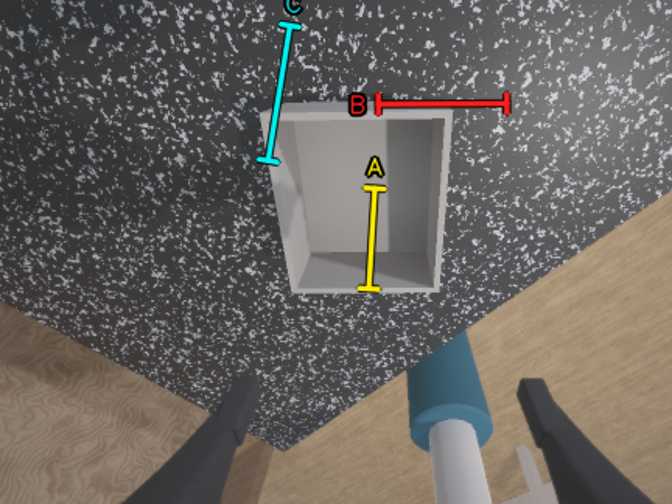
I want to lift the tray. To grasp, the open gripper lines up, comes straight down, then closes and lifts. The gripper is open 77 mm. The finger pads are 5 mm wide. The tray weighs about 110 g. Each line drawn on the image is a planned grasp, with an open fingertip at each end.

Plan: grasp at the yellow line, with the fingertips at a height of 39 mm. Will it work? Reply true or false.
true
